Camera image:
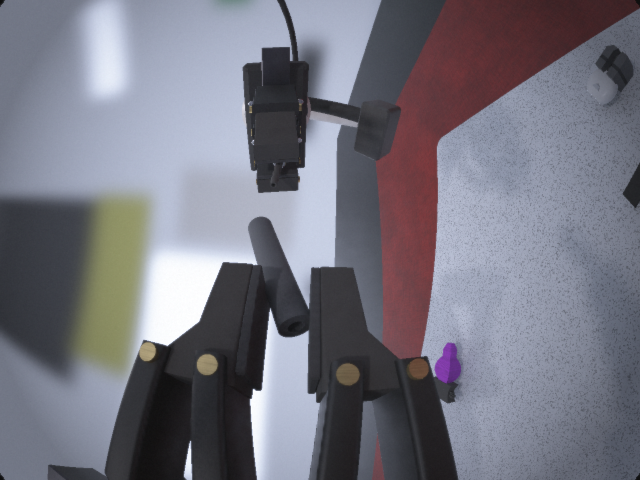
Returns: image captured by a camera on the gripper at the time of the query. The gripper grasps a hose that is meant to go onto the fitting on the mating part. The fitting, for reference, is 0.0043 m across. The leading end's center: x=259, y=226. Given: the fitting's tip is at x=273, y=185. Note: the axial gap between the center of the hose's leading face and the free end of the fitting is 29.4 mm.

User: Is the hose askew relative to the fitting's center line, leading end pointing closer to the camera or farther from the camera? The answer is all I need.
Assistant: Farther
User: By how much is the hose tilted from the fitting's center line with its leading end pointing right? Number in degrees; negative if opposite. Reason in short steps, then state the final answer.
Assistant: Leading end at x=259, y=226
30 mm back along its center line: x=277, y=278
If it were straight, that would be at x=246, y=291
The difference has a component of 28.2 px right
At about 3.13 px/mm, that's 28.2 / 3.13 = 9.0 mm
Its rear end leans asin(9.0 / 30) = 17° that way, so its leading end points left
Answer: -17
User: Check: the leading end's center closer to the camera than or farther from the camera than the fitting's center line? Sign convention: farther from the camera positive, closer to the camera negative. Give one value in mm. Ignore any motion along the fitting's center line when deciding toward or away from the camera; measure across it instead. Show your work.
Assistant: Leading end at x=259, y=226, fitting at x=273, y=185
Gap along the axis ≈ 29.4 mm
Pushed straight on, it lands at x=270, y=185
Its miss has a component of 1.1 px farther from the camera
Scale that way ≈ 1.66 px/mm
Offset = 1.1 / 1.66 = 0.7 mm
Answer: 0.7
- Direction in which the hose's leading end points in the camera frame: [-0.37, -0.57, 0.73]
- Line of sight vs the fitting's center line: 35 degrees
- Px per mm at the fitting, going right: 2.0
